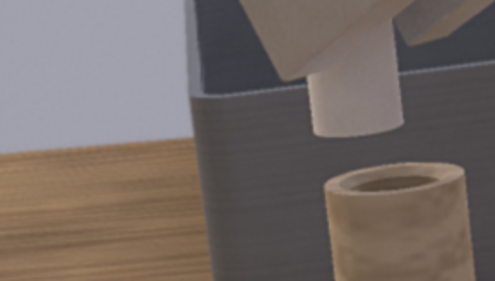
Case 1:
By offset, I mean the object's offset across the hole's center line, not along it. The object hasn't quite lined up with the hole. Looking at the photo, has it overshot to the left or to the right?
It has overshot to the left.
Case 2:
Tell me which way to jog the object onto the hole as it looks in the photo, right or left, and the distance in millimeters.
Right, 3.6 millimeters
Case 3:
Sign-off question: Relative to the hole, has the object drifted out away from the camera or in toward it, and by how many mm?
In toward the camera, 4.2 mm
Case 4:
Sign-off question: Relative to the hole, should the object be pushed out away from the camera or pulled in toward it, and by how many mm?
Out away from the camera, 4.2 mm
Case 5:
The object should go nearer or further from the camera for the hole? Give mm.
Further, 4.2 mm.
